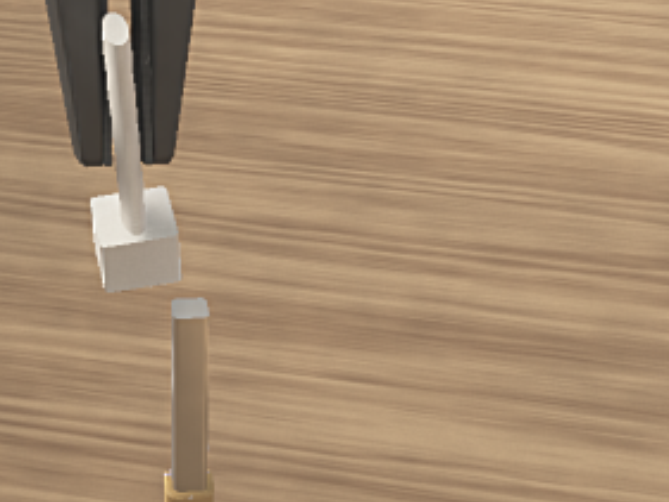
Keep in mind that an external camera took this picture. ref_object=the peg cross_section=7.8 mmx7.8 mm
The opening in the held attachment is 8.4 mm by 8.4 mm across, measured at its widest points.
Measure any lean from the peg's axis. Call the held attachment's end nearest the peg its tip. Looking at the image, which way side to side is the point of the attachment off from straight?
Right

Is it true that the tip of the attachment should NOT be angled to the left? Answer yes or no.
no

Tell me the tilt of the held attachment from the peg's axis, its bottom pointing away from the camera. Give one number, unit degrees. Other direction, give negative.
10

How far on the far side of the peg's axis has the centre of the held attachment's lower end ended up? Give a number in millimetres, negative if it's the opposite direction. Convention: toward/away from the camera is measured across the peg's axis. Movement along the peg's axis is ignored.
12

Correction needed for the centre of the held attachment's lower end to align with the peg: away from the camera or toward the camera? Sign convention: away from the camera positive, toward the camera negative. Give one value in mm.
-12

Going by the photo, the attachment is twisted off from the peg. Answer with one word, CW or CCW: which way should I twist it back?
CW
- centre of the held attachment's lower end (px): (138, 262)
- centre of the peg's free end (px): (189, 308)
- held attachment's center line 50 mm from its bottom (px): (120, 79)
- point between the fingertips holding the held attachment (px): (123, 163)
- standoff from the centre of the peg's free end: 4 mm
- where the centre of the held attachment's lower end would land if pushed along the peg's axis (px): (138, 278)
